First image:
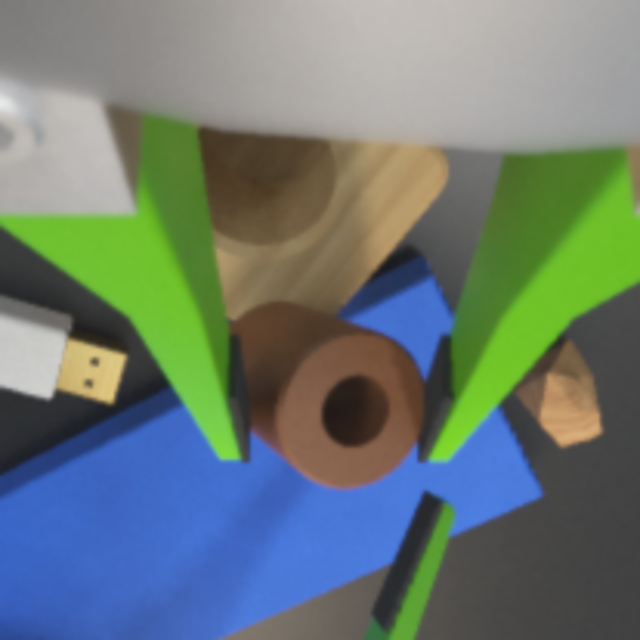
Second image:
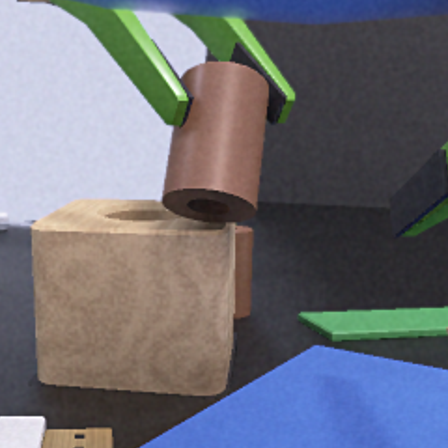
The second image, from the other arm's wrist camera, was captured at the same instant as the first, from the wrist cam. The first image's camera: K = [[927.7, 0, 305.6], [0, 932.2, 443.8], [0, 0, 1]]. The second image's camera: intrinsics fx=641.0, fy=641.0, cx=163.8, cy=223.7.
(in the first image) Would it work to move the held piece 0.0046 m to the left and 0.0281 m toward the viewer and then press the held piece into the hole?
No. Swing the held piece's tail end 18° to the left and 26° away from the viewer, pivoting on its leading end. Then make that move, and guide it straight in.
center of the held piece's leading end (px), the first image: (278, 368)
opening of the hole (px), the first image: (259, 180)
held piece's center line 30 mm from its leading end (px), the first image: (353, 410)
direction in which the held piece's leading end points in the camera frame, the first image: [-0.35, -0.25, 0.90]
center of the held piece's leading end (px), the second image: (208, 207)
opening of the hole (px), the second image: (145, 211)
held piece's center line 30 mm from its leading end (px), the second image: (224, 87)
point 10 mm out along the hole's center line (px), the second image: (145, 172)
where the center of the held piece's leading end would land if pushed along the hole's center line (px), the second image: (208, 231)
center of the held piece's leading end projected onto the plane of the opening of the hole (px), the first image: (279, 348)
